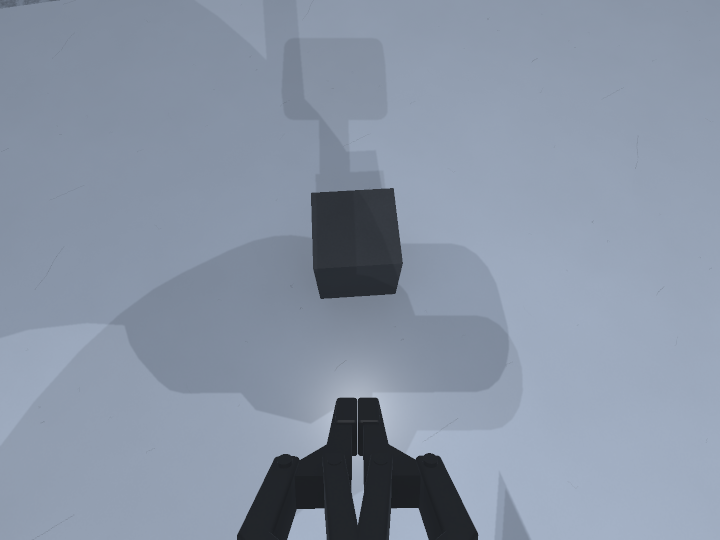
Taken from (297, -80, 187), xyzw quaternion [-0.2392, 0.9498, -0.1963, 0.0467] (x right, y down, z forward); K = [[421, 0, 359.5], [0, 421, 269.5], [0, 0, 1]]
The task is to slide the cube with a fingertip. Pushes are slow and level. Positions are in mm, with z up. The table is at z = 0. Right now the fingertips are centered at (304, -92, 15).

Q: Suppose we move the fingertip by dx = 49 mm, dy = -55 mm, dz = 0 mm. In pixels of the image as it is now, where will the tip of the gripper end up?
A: (320, 247)

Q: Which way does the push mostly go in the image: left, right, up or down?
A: up

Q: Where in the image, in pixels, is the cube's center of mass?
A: (355, 246)

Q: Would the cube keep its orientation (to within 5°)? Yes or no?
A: No

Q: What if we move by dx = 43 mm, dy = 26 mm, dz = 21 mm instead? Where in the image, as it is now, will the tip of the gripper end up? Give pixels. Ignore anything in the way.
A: (209, 418)

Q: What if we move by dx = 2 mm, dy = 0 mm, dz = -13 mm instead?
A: (354, 414)

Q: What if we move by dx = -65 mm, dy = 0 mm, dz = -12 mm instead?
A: (506, 500)

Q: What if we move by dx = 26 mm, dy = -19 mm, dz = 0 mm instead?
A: (324, 341)
